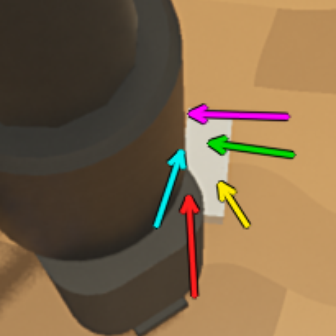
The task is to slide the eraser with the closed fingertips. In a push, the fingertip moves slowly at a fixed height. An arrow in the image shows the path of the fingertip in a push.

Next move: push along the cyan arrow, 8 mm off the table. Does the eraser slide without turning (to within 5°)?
Yes
